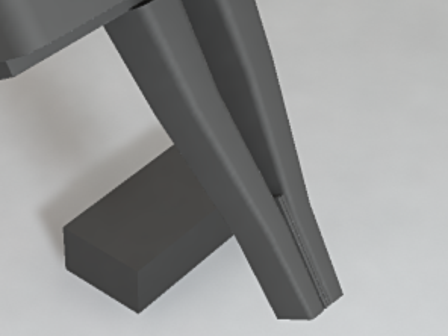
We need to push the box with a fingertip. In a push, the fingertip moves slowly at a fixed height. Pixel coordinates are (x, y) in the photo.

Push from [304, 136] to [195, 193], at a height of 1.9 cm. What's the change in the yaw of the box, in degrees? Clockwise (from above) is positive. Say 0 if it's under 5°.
0
